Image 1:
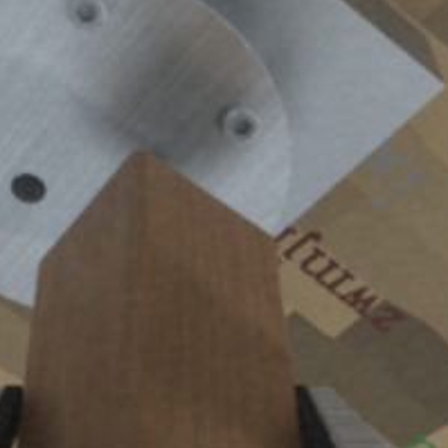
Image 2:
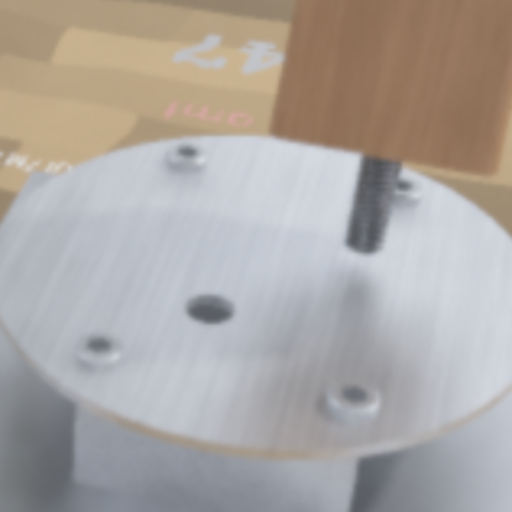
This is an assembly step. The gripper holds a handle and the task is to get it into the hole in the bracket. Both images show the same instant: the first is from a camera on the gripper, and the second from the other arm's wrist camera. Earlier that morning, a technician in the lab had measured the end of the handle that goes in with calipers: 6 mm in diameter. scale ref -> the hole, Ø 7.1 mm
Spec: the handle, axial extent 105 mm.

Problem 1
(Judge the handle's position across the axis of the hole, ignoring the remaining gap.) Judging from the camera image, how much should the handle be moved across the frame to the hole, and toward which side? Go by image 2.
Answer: 20 mm toward the left
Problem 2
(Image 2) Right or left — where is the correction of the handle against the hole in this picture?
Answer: Left
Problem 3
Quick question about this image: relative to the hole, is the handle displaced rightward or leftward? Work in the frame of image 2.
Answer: It's displaced rightward.
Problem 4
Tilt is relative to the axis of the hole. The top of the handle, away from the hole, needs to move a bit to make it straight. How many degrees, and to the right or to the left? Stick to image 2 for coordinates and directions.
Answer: 2.2° to the left
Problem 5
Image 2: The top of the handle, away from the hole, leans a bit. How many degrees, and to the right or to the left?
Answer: 2.2° to the right
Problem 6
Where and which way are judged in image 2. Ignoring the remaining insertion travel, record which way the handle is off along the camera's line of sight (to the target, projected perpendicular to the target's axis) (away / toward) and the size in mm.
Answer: Away, 16 mm
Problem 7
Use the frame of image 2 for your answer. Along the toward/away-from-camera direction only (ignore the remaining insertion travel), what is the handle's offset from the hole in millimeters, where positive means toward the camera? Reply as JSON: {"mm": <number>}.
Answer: {"mm": -16}
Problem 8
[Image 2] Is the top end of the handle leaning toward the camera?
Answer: No
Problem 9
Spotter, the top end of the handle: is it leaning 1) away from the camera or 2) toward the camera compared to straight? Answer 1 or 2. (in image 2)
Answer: 1
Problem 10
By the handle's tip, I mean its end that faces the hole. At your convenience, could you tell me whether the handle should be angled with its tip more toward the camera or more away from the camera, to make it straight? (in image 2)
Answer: Away
